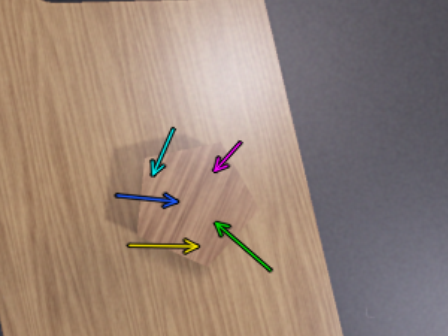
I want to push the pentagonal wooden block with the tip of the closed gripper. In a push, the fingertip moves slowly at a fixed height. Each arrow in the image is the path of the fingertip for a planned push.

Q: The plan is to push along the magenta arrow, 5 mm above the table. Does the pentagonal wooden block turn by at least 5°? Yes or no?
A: No
